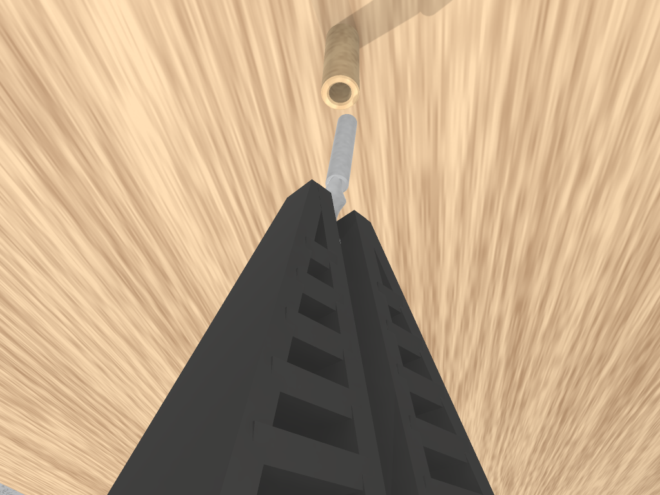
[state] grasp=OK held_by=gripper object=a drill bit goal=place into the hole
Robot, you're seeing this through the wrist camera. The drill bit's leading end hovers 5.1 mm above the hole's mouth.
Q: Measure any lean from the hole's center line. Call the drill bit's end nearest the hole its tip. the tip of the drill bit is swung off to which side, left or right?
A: right
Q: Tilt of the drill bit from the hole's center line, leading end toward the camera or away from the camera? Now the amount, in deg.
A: away, 4.9°
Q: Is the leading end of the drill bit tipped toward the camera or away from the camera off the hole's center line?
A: away
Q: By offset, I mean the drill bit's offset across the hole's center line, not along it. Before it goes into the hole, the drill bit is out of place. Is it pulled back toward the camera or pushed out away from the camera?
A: Pushed out
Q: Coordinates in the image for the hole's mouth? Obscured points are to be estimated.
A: (340, 93)
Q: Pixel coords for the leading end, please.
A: (347, 122)
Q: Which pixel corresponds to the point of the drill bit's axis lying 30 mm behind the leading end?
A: (334, 201)
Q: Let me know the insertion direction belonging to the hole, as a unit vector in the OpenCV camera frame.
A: [0.04, -0.75, 0.66]
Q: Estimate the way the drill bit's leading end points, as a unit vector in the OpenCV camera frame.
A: [0.11, -0.68, 0.72]
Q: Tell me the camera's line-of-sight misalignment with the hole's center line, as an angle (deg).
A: 31.0°
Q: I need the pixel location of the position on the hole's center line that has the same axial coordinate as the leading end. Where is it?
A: (339, 106)
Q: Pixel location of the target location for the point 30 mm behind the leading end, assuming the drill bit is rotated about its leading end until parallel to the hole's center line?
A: (345, 212)
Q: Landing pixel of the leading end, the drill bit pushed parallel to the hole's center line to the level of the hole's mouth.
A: (347, 109)
